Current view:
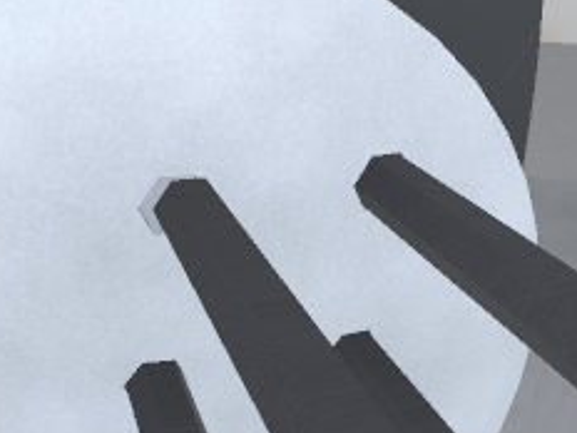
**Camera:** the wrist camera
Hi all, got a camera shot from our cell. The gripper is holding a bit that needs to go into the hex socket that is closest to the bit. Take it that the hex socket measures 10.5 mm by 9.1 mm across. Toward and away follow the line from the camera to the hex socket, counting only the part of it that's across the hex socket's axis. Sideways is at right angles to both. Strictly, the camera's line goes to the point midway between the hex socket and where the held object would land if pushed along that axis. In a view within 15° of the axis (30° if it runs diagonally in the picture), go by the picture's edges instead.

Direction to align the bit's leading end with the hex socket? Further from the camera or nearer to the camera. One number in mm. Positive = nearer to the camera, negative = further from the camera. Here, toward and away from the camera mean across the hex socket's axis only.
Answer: -0.7
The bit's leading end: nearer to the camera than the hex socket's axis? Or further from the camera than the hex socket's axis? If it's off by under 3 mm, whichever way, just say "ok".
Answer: ok
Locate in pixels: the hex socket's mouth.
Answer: (174, 205)
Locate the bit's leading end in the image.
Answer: (185, 205)
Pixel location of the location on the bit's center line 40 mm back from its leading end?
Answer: (290, 371)
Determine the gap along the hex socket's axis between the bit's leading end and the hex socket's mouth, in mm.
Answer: 2.9 mm
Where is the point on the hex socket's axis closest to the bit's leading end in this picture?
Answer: (179, 213)
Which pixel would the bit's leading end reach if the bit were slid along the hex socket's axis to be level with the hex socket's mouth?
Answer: (180, 196)
